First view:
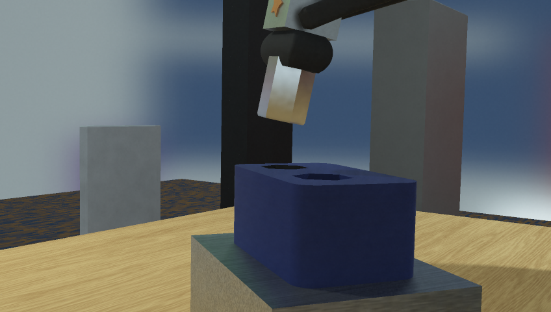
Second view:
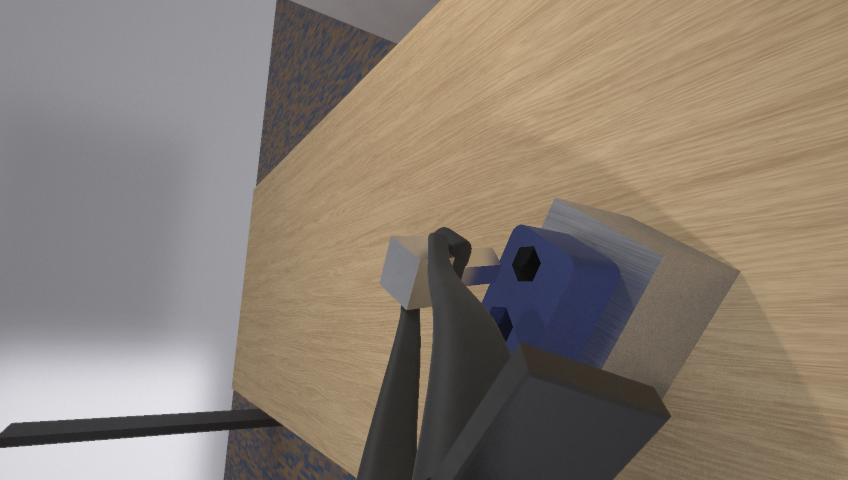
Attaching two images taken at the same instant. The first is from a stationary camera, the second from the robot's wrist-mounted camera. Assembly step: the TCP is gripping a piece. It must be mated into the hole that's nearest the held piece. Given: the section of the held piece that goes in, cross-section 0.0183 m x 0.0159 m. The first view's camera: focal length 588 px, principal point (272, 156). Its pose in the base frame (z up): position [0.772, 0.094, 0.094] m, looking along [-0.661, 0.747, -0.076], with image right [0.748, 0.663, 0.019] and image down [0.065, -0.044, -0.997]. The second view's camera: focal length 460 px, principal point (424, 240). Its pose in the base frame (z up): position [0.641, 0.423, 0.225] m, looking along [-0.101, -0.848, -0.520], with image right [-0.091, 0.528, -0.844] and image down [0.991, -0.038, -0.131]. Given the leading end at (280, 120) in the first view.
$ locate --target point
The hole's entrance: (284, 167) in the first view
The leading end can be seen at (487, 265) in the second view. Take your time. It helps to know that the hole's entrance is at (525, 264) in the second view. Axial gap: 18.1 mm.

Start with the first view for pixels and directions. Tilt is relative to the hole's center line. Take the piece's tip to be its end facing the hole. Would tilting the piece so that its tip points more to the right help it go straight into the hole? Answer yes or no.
yes

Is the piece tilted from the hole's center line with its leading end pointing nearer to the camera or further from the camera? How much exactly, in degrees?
further, 1°

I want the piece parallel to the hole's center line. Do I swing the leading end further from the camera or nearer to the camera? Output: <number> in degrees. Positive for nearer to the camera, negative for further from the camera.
1

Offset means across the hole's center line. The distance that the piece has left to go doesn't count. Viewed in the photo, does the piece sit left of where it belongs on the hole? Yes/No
Yes

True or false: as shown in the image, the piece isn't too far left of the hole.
False

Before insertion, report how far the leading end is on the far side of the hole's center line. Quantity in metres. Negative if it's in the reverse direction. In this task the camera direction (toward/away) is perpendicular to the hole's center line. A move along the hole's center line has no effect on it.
-0.0062

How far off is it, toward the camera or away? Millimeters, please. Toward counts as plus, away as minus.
+6.2 mm
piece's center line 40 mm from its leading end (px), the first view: (303, 13)
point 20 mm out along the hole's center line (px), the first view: (285, 115)
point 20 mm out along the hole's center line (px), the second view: (492, 259)
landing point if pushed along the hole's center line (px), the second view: (516, 269)
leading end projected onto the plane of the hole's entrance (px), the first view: (279, 168)
